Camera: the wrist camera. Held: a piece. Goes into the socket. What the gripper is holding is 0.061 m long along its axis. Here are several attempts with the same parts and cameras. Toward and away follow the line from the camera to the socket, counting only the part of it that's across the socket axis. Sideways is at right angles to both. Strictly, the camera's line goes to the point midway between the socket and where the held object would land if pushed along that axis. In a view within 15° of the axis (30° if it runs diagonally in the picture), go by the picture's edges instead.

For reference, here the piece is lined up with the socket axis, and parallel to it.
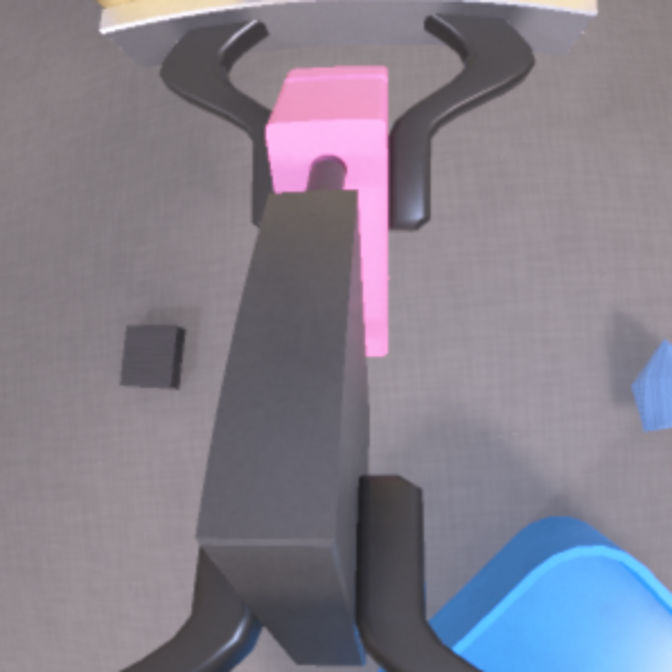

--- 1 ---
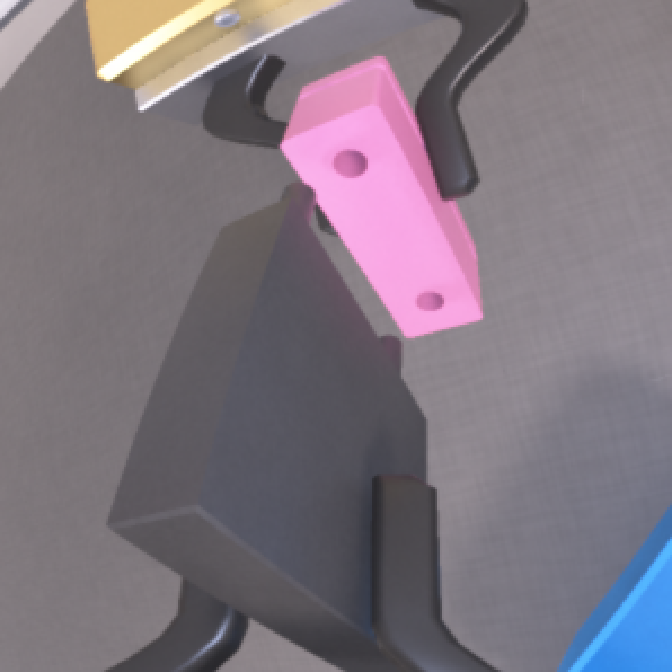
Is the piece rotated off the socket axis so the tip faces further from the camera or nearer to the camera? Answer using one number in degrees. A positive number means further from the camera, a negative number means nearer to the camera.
5
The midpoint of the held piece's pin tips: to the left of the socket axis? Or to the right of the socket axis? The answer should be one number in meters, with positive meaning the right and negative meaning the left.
-0.0074
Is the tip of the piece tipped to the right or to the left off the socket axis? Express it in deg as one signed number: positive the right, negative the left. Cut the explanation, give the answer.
2
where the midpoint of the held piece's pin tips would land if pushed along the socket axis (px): (352, 245)

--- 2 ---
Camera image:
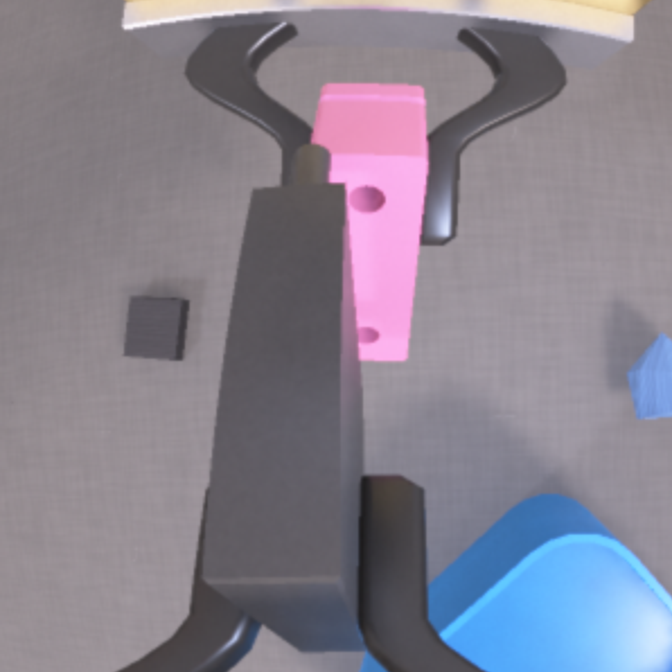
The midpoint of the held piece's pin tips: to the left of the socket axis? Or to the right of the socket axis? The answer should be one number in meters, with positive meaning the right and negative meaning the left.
-0.0076
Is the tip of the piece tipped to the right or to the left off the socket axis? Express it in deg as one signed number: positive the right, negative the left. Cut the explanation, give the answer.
-2
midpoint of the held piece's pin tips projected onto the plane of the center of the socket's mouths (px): (323, 240)

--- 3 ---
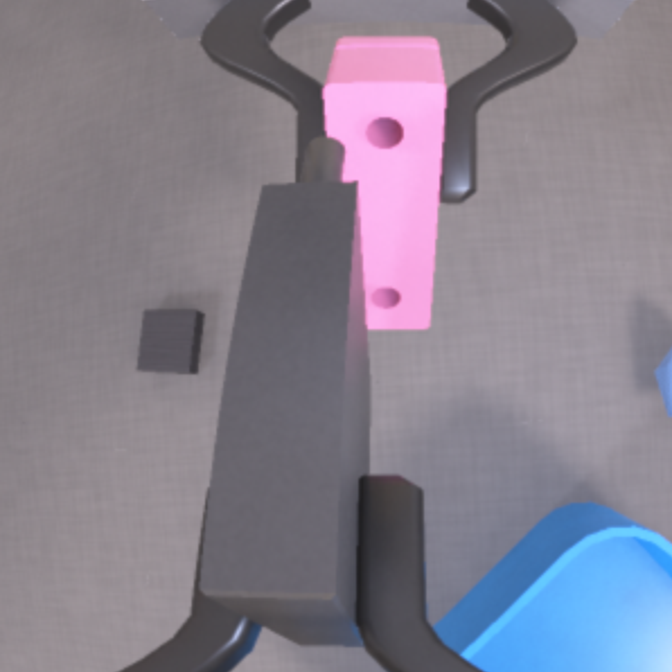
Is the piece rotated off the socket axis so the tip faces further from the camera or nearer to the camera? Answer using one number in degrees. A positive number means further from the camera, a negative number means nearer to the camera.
-8
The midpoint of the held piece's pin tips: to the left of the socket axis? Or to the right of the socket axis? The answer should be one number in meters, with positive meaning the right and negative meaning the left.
-0.0080
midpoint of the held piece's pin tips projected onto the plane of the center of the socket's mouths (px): (337, 217)

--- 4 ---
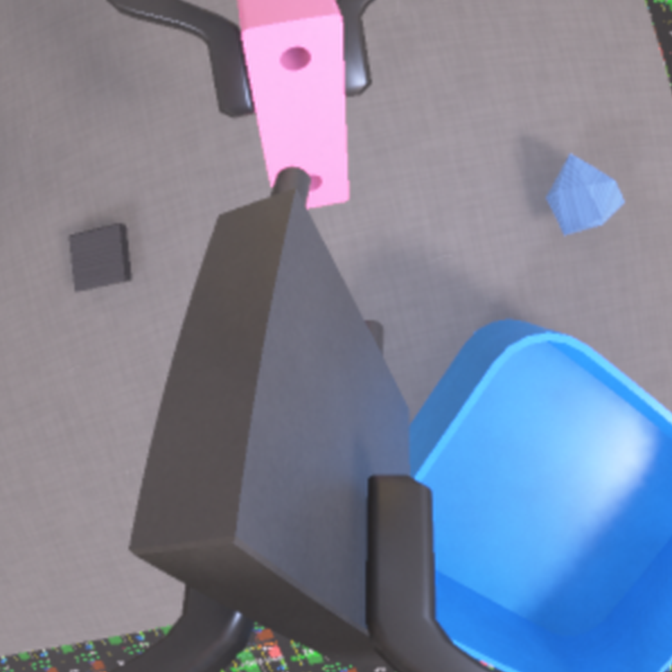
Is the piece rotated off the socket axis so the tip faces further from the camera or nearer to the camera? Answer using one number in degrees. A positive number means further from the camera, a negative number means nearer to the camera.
16
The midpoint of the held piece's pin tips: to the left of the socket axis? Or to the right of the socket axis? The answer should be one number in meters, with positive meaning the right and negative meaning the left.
0.0001
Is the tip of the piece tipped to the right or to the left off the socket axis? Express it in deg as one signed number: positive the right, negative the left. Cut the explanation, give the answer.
12
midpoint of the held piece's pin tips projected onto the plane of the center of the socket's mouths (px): (303, 126)

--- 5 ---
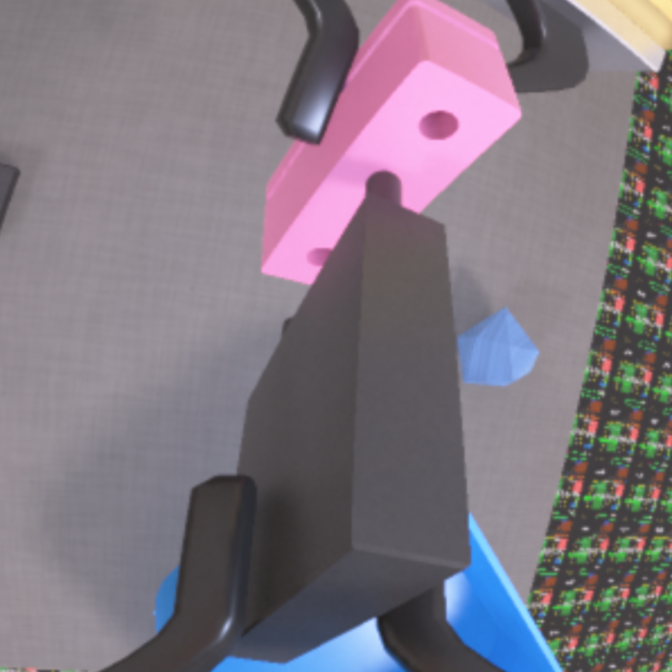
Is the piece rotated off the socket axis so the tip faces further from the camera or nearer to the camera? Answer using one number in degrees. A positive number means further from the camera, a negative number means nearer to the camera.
13
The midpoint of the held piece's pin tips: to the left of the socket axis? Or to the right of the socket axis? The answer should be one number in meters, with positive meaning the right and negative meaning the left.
-0.0065
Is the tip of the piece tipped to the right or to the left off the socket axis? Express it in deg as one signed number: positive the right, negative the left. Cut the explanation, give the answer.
4
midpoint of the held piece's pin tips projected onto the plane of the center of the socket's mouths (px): (334, 241)

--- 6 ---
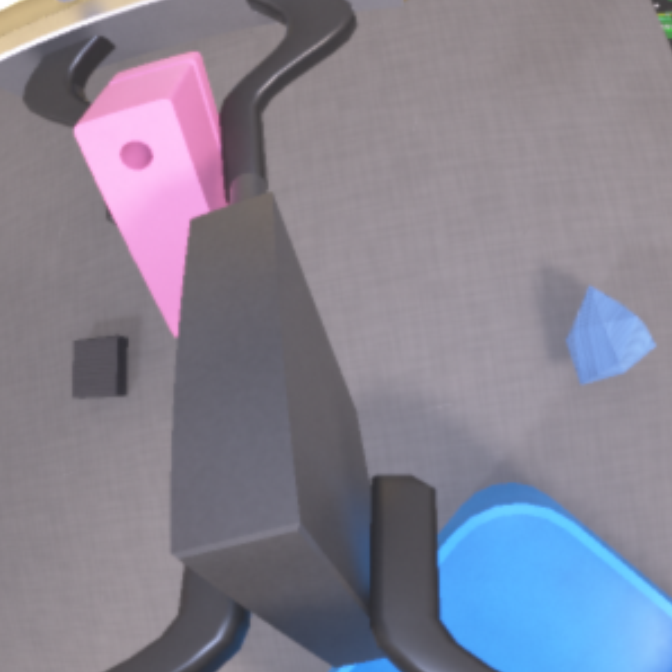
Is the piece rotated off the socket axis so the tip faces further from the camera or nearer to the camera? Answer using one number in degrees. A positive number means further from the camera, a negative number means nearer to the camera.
3
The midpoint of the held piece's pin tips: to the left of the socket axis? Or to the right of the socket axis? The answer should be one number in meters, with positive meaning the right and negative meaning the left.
0.0207
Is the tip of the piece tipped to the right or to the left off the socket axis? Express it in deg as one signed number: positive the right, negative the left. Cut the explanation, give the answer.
-6
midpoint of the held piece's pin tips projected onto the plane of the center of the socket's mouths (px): (285, 243)

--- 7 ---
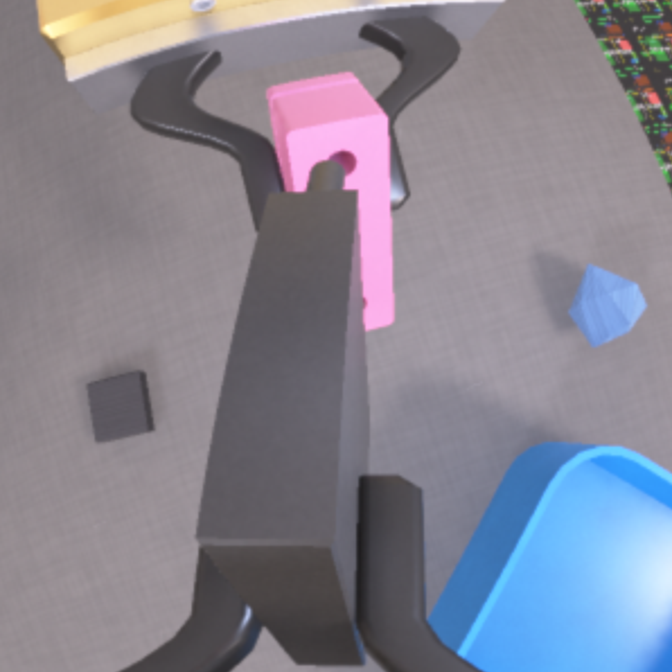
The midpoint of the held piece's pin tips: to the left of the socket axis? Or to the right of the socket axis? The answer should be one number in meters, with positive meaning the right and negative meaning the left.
-0.0035
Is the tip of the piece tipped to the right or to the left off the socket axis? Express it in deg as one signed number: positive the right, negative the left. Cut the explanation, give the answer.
18
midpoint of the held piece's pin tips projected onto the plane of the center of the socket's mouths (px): (318, 220)
